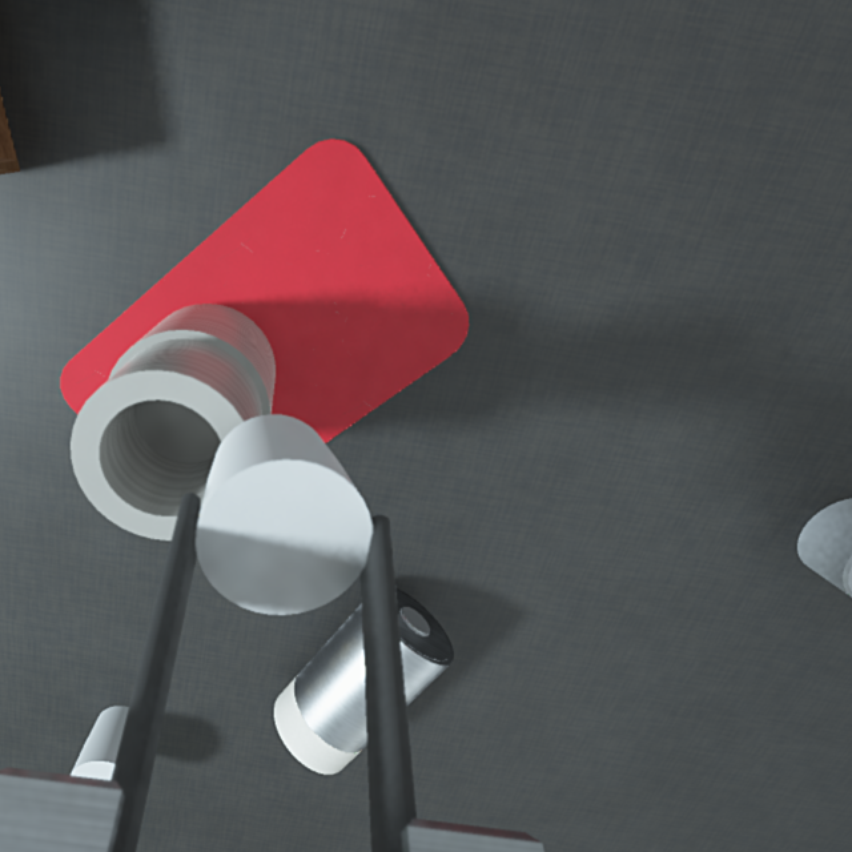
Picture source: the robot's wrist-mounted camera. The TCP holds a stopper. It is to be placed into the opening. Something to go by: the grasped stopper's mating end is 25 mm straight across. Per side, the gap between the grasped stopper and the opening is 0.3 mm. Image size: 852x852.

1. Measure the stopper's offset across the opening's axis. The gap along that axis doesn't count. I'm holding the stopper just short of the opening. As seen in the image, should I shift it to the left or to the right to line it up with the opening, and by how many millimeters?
To the left, 21.2 mm
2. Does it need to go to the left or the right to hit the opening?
left
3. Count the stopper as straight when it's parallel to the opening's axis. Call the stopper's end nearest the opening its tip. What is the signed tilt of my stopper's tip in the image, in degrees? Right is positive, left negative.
-5.3°
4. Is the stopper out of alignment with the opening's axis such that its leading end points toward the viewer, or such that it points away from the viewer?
away
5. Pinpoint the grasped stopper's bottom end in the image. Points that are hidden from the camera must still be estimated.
(272, 469)
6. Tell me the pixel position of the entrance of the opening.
(162, 460)
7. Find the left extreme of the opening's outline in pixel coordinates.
(100, 441)
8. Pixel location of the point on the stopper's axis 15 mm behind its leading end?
(278, 504)
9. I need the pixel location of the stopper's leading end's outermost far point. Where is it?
(255, 518)
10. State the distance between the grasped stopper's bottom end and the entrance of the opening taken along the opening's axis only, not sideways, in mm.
2.3
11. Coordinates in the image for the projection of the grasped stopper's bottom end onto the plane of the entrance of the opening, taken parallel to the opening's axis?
(272, 464)
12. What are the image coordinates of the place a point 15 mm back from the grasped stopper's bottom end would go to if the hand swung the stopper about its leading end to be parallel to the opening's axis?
(268, 507)
